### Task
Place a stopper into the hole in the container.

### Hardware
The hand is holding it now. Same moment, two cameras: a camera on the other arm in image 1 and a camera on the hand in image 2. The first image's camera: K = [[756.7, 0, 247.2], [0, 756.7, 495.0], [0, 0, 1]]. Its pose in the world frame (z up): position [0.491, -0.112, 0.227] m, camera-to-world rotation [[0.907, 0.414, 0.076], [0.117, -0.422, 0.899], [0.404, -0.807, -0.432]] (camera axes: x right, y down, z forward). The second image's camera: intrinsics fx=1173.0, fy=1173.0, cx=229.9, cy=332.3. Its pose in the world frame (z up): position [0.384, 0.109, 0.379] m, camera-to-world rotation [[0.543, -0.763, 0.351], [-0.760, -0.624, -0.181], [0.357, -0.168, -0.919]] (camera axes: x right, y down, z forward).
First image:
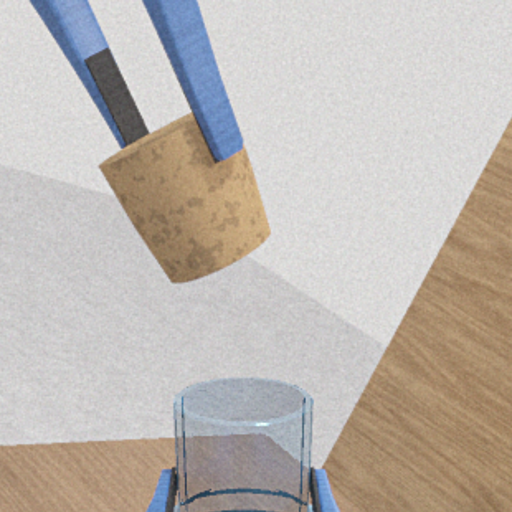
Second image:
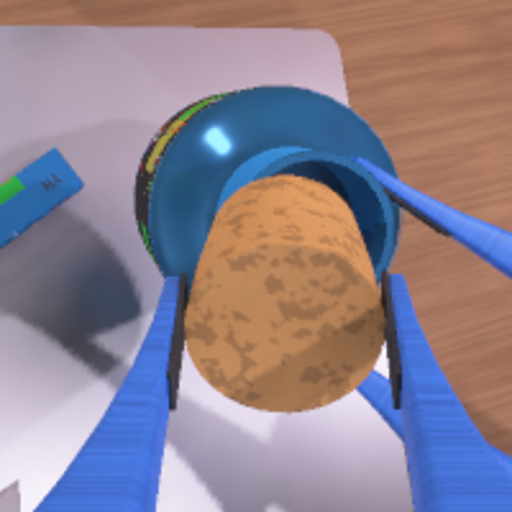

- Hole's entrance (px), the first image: (243, 398)

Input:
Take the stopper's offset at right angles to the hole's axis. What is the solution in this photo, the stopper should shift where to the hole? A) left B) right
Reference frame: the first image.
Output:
B

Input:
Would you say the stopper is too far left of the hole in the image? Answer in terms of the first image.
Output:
Yes

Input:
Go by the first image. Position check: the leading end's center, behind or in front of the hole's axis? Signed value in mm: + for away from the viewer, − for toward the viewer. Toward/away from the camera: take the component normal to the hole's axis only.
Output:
11.1

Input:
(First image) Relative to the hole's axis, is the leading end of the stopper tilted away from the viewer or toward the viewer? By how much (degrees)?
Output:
Away, 5°

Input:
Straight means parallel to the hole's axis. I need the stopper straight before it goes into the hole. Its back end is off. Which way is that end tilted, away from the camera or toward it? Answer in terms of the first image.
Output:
Toward the camera.
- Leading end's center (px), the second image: (284, 243)
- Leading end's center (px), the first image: (219, 255)
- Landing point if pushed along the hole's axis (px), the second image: (256, 227)
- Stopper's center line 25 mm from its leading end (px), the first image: (171, 151)
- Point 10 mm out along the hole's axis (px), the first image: (243, 358)
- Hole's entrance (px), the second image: (315, 233)
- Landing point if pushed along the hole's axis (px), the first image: (221, 384)
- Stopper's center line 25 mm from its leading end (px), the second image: (284, 317)
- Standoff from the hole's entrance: 32.0 mm

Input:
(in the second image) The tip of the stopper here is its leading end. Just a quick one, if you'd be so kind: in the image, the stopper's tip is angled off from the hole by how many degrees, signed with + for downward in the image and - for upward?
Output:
-23°

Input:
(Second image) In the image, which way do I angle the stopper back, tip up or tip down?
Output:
Tip down
